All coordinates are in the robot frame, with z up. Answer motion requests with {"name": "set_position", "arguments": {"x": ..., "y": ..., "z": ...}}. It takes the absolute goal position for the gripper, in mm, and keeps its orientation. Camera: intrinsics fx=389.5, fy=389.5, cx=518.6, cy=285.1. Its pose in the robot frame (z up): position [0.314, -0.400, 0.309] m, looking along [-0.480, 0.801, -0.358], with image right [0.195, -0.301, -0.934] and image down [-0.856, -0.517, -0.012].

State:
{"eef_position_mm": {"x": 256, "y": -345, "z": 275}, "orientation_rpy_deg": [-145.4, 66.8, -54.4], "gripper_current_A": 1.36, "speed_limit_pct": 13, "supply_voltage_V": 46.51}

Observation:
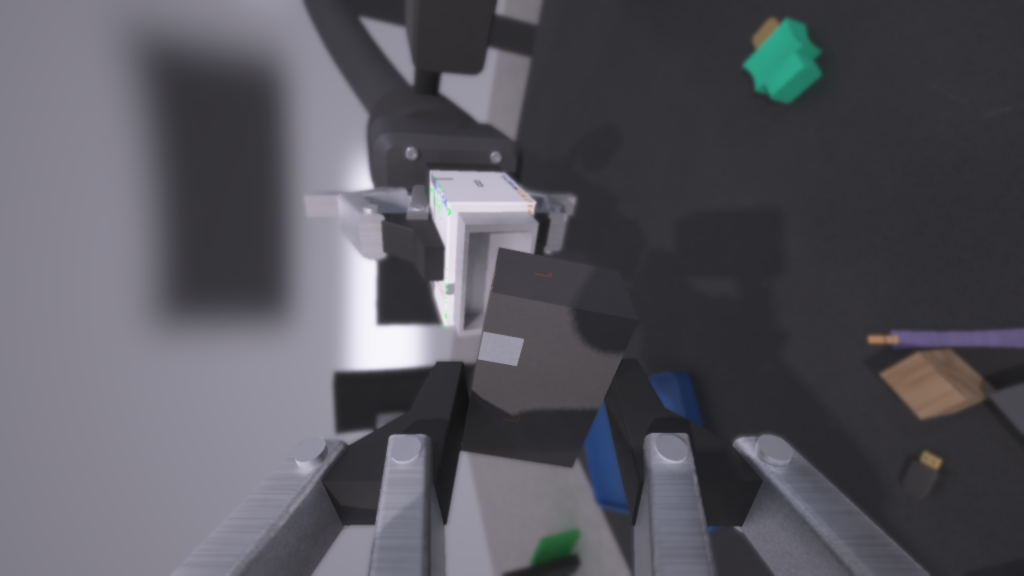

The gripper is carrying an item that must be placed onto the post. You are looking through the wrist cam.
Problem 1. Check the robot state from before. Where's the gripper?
{"x": 256, "y": -345, "z": 275}
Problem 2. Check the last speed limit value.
13%
